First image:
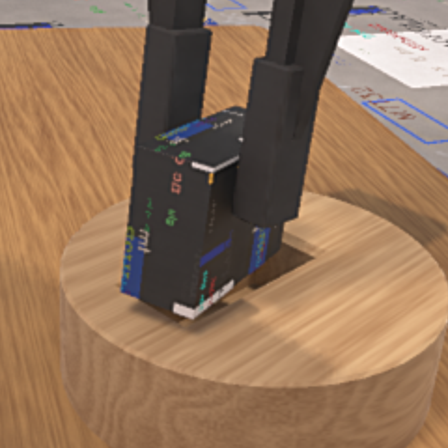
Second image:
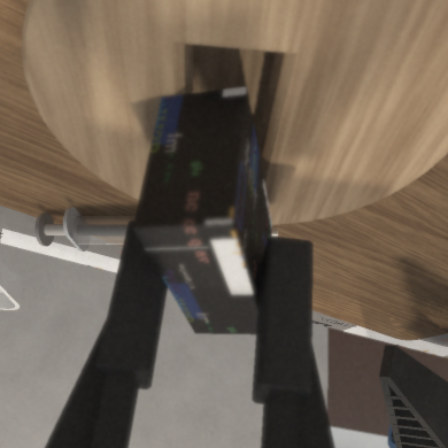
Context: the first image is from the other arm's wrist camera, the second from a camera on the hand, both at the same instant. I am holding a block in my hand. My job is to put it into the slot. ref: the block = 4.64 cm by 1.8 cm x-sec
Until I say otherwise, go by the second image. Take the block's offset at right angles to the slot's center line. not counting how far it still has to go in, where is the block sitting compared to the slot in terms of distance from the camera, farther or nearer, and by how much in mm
farther, 8.1 mm

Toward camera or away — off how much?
8.1 mm away from the camera.

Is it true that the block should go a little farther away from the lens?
No

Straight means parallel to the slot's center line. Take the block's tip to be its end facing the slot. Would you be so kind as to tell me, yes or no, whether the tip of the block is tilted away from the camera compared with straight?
Yes

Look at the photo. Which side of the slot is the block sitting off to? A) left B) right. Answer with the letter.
B

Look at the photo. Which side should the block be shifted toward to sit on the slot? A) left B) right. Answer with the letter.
A

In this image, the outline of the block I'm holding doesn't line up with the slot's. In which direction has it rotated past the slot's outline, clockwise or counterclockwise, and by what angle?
Counterclockwise, 15°.

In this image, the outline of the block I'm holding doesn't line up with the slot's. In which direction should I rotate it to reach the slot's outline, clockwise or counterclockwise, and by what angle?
Clockwise, 15°.

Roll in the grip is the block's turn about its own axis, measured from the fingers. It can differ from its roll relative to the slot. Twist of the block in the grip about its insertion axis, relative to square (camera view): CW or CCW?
CCW

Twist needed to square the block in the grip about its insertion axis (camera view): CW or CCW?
CW
